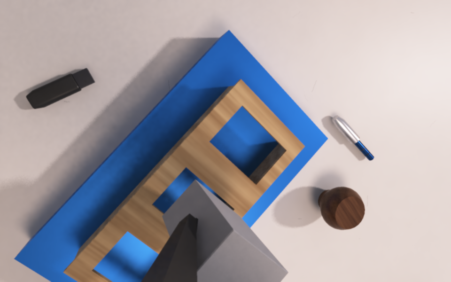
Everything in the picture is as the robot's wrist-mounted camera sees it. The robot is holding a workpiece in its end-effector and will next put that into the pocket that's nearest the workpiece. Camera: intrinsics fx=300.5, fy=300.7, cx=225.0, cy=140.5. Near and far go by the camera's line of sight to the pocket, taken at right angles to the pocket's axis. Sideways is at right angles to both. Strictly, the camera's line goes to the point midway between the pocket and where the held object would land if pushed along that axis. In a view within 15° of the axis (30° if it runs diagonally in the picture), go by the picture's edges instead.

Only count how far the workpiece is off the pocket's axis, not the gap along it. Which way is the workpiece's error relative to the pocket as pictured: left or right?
Right
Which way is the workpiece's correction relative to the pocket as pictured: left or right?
Left
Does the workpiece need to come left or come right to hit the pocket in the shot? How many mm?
Left, 2.5 mm
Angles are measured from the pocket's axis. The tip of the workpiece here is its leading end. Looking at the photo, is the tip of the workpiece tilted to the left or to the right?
To the left.
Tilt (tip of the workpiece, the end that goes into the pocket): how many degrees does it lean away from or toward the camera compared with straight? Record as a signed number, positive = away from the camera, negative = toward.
-10°
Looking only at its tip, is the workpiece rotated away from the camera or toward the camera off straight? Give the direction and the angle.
Toward the camera, 10°
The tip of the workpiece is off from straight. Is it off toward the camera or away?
toward
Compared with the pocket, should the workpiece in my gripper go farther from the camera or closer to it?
It should go farther from the camera.
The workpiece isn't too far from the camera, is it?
No, it isn't.
